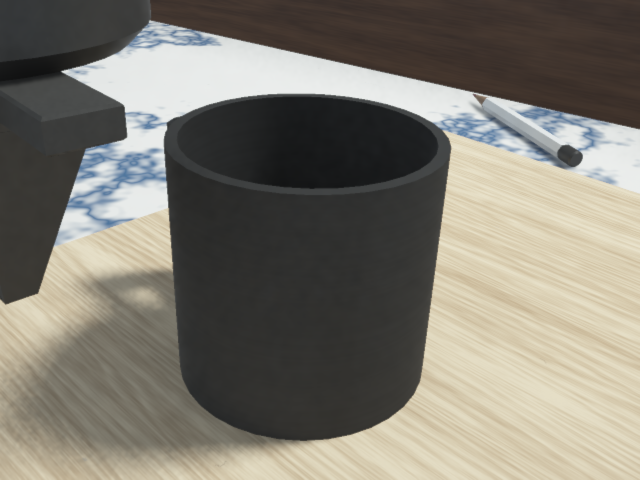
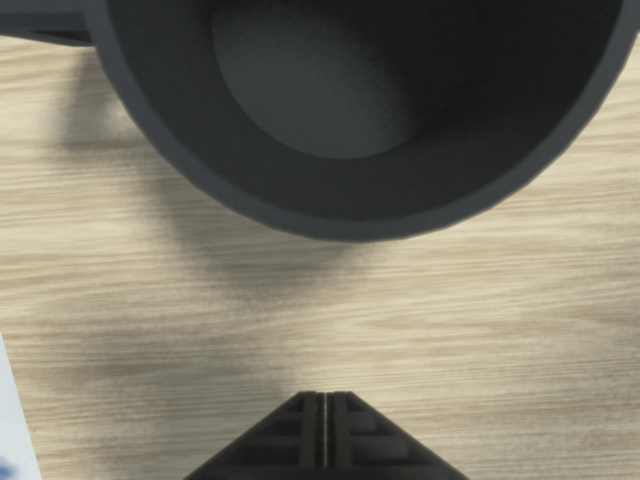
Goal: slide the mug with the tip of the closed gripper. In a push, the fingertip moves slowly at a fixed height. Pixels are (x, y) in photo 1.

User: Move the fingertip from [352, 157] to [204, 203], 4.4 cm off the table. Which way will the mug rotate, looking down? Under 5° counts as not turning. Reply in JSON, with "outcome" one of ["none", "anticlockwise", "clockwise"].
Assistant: {"outcome": "anticlockwise"}
